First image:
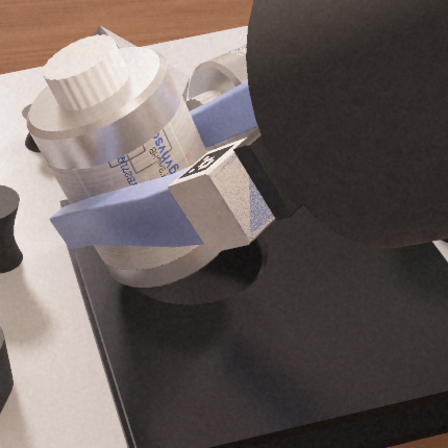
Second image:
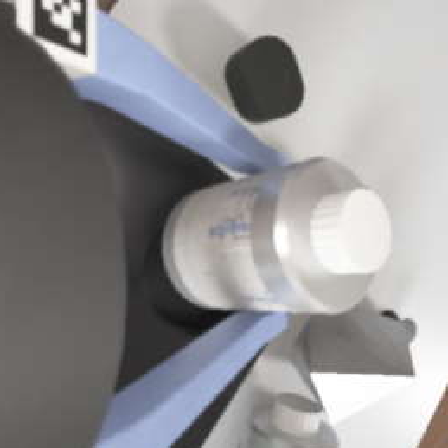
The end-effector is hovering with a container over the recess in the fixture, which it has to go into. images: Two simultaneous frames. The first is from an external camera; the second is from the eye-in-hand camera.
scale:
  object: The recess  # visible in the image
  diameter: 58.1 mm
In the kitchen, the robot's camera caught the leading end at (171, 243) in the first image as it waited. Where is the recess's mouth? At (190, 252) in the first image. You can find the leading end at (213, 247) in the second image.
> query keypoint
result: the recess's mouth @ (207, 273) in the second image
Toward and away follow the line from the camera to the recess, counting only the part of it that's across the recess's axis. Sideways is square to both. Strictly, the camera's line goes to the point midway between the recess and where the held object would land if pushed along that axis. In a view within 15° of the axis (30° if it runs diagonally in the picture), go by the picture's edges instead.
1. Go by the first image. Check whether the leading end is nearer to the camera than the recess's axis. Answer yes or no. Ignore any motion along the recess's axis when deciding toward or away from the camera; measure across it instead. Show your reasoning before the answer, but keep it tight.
The first image: leading end at (171, 243), recess at (190, 252)
The second image: leading end at (213, 247), recess at (207, 273)
Let g be the gap along the axis, d the offset away from the first image's camera, and s the offset to the right in the first image
s ≈ -7.4 mm
In the first image it looks 3.6 mm out along the axis: 0.77 g + 0.64 d + 0.01 s = 3.6
In the second image it looks -3.7 mm out along the axis: 0.36 g + 0.89 d - 0.28 s = -3.7
Solving: g = 15.3 mm, d = -12.7 mm
Final answer: yes
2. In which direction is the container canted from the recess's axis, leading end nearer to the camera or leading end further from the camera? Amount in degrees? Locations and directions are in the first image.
nearer, 3°
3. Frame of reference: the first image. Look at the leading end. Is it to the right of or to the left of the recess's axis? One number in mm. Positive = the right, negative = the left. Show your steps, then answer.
Leading end at (171, 243), recess at (190, 252)
Gap along the axis ≈ 15.4 mm
Pushed straight in, it lands at (172, 273)
Its miss has a component of 18.5 px to the left
Scale that way ≈ 2.51 px/mm
Offset = 18.5 / 2.51 = 7.4 mm
Final answer: -7.4
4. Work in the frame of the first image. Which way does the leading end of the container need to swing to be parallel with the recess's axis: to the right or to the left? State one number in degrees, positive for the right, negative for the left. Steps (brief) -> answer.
Leading end at (171, 243)
50 mm back along its center line: (118, 137)
If it were straight, that would be at (167, 131)
The difference has a component of 49.2 px to the left
At about 2.86 px/mm, that's 49.2 / 2.86 = 17.2 mm
Its rear end leans asin(17.2 / 50) = 20° that way, so its leading end points to the right
Final answer: -20
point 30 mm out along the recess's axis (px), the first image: (189, 191)
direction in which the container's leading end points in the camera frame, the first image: [0.37, 0.70, 0.61]
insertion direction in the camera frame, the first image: [0.03, 0.73, 0.68]
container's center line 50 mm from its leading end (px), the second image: (292, 238)
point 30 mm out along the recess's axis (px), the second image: (229, 286)
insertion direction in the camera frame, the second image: [-0.43, -0.08, 0.90]
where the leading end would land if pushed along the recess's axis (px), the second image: (202, 243)
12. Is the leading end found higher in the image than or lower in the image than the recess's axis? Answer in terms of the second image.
higher
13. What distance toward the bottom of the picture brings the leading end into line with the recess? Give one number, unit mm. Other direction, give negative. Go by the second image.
11.6
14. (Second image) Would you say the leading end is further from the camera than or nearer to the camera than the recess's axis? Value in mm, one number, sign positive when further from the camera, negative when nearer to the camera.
-9.0
